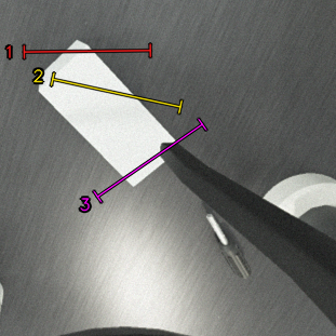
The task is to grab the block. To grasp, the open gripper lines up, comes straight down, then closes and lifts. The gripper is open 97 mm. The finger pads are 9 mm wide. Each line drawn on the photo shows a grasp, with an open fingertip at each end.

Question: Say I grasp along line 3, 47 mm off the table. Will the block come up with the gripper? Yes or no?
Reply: No
